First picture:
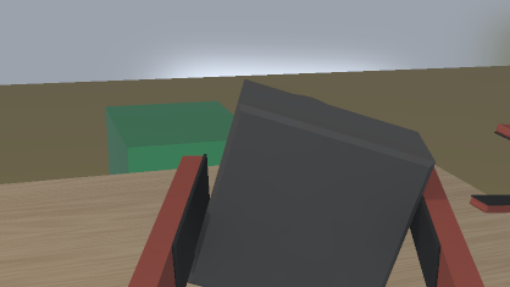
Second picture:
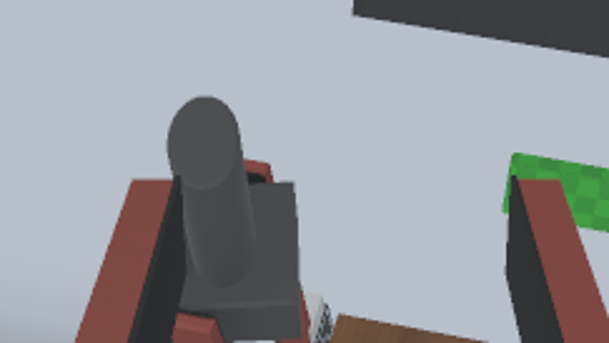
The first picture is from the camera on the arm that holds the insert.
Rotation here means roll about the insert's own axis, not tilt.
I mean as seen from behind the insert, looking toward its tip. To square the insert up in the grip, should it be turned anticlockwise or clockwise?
Anticlockwise
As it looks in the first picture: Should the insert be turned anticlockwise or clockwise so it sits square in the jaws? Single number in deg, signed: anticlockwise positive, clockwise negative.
+18
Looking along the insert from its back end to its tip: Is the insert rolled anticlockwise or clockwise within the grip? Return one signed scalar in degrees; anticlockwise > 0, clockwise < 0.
-18
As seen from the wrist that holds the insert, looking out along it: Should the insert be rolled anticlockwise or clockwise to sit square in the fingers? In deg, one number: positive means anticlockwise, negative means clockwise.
+18
